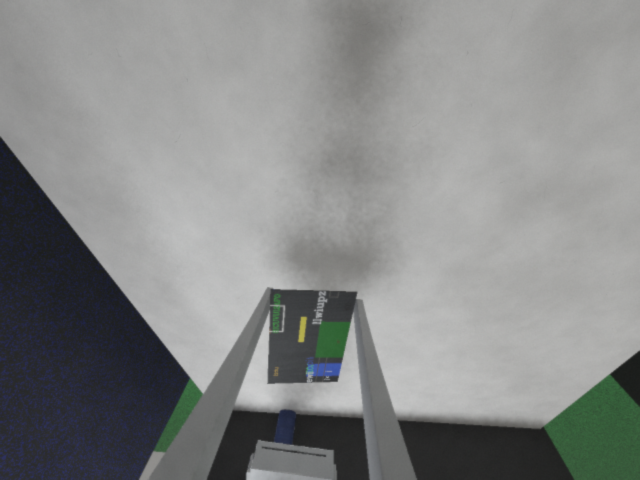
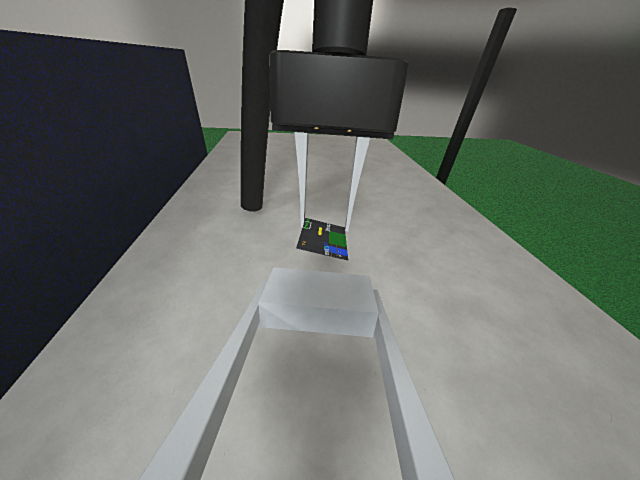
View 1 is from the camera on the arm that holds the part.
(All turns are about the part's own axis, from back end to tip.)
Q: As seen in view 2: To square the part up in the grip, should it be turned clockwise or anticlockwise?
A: anticlockwise
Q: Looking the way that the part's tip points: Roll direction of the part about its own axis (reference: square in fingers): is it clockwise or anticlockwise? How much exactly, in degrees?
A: anticlockwise, 10°
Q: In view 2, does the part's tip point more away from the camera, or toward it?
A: toward
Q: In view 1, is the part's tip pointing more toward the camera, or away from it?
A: away
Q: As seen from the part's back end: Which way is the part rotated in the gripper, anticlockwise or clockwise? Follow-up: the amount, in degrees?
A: anticlockwise, 10°
